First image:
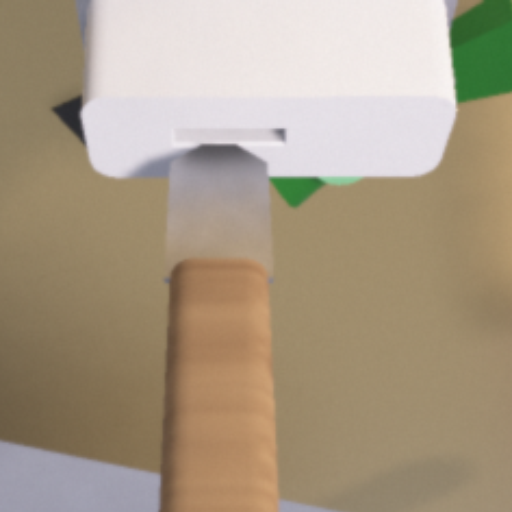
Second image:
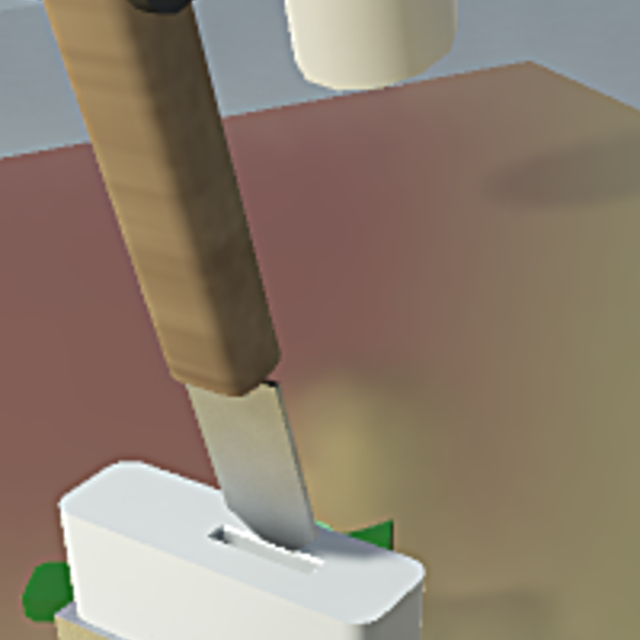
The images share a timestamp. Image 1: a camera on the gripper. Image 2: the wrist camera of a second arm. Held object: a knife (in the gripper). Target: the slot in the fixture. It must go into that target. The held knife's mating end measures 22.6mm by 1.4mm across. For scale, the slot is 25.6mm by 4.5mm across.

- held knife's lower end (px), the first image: (219, 145)
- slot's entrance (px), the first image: (228, 137)
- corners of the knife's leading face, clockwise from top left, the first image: (202, 143), (236, 143), (235, 146), (202, 146)
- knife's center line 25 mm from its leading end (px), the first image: (219, 211)
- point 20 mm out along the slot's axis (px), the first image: (229, 209)
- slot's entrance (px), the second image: (264, 548)
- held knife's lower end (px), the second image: (279, 546)
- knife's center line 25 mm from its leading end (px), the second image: (254, 461)
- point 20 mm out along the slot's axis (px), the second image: (260, 465)
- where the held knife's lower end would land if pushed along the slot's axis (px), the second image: (279, 547)
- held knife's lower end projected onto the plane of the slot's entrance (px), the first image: (219, 144)
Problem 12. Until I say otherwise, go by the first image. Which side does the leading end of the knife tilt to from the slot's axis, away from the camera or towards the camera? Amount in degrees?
17° away
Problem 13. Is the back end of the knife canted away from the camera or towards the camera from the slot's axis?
towards
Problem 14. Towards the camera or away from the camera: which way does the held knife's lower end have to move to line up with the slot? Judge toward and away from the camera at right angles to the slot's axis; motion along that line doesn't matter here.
towards
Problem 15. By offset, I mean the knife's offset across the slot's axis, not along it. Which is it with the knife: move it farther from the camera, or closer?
Move it closer to the camera, 2.2 mm.
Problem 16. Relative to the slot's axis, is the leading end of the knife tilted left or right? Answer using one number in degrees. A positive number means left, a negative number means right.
0
